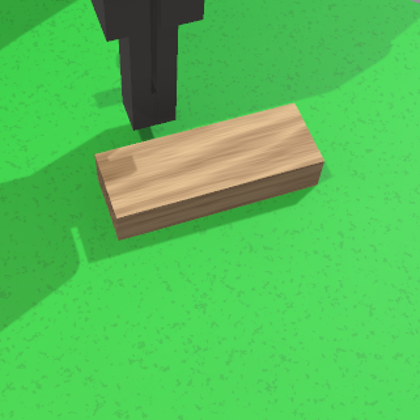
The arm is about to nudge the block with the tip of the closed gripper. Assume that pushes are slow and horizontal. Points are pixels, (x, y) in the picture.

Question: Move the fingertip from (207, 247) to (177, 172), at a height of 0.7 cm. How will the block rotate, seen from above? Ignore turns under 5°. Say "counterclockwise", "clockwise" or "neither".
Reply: clockwise
